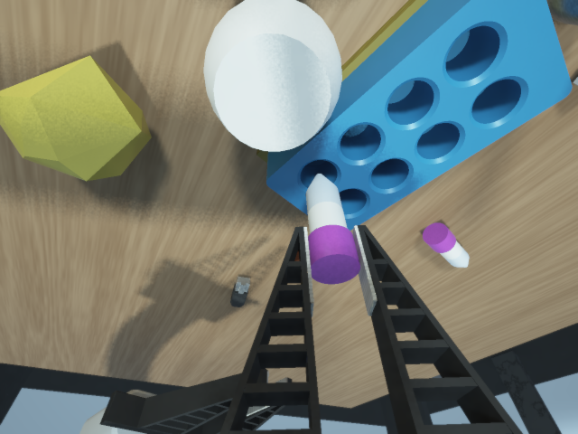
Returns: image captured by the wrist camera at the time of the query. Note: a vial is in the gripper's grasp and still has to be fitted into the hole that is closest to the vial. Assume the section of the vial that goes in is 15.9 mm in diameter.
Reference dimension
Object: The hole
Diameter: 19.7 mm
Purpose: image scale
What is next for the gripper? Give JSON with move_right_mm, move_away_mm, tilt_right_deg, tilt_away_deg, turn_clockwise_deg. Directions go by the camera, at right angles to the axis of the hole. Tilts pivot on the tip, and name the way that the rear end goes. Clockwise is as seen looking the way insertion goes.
{"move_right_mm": -0.2, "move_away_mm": 0.9, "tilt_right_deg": 0, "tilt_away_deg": 0, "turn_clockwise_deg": 0}

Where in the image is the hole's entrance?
(319, 177)

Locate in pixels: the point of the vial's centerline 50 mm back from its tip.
(331, 251)

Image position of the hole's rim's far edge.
(321, 192)

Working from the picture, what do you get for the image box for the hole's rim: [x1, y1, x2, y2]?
[300, 162, 337, 192]

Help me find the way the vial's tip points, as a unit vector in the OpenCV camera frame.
[-0.02, -0.70, 0.72]

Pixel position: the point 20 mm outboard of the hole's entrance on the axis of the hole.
(323, 203)

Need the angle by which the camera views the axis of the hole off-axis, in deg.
37°

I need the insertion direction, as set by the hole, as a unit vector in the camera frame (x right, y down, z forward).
[-0.02, -0.70, 0.72]

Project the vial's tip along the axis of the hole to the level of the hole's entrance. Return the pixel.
(319, 176)
